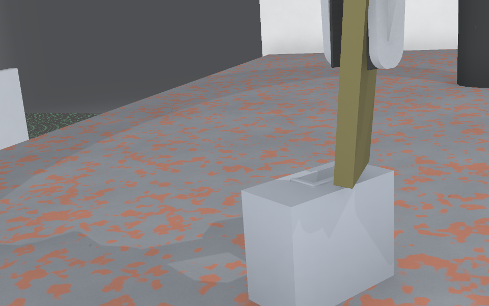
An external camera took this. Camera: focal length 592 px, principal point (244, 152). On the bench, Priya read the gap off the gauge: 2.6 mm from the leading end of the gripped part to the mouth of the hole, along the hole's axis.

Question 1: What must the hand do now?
Tilt the gripped part's top 4 degrees left and 11 degrees to the far side, pivoting on its tip. Twist it 26 degrees clockwise, as seen from its top. Shift the gripped part 8.1 mm left and 9.2 mm to the far side. Then push it straight in.
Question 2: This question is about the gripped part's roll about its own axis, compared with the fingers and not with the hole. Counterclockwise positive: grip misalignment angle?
+26°
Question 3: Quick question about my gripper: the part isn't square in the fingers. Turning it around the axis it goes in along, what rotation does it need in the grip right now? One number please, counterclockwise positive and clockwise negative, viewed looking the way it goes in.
-26°
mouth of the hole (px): (328, 172)
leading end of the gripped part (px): (351, 173)
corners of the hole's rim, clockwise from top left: (296, 178), (342, 163), (359, 167), (313, 182)
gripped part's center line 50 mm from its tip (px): (362, 26)
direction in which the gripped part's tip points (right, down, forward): [0.02, 0.90, 0.44]
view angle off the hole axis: 73 degrees
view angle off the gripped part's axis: 62 degrees
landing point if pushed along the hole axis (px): (352, 180)
